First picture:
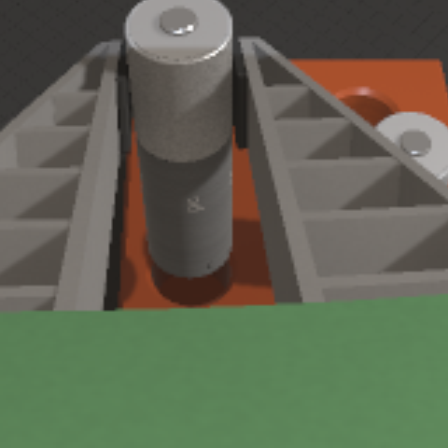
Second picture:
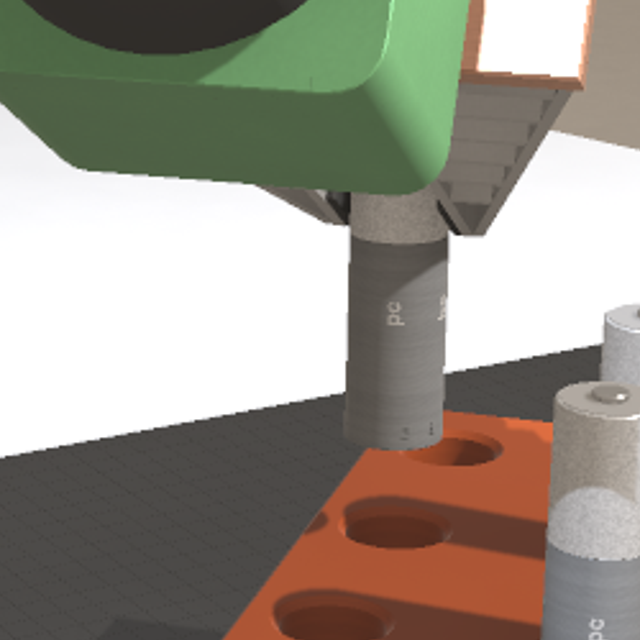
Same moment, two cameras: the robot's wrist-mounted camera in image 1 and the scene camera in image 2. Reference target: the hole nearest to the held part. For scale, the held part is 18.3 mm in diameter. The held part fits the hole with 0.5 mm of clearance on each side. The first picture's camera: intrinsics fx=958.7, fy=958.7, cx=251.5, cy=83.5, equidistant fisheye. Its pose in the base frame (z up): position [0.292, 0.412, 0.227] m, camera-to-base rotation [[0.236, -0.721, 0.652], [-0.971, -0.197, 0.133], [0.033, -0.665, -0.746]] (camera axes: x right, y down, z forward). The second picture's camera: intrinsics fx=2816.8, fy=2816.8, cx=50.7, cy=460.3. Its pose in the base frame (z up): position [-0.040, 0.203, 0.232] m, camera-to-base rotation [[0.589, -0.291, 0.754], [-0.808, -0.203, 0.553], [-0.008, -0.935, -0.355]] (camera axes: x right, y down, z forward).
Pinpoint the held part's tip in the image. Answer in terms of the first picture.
(190, 243)

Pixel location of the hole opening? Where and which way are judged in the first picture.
(190, 268)

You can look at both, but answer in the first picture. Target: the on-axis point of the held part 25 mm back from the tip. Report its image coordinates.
(186, 172)

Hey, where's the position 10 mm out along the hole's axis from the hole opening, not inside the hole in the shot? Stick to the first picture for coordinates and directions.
(190, 246)

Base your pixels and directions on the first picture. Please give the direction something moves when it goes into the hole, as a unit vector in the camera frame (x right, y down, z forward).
[-0.03, 0.66, 0.75]

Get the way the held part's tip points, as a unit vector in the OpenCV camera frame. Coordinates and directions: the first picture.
[-0.02, 0.69, 0.72]

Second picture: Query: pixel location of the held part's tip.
(393, 436)

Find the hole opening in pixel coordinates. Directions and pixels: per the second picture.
(395, 527)

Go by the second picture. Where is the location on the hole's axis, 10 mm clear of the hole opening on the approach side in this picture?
(397, 478)

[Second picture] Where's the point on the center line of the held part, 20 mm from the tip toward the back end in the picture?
(396, 334)

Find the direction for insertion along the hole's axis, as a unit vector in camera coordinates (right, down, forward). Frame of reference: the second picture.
[0.01, 0.93, 0.35]

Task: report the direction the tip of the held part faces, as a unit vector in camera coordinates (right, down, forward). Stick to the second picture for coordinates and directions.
[0.01, 0.95, 0.32]

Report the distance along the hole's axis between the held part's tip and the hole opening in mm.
21 mm

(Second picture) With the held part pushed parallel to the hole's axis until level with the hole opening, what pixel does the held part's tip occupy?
(389, 538)

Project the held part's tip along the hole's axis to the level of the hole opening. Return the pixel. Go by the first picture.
(191, 289)

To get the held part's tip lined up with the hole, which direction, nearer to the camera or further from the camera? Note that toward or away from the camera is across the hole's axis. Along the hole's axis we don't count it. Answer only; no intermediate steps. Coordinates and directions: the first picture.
Further

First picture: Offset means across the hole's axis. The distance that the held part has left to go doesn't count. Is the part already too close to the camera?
Yes

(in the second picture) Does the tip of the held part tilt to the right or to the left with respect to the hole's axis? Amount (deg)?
0 degrees
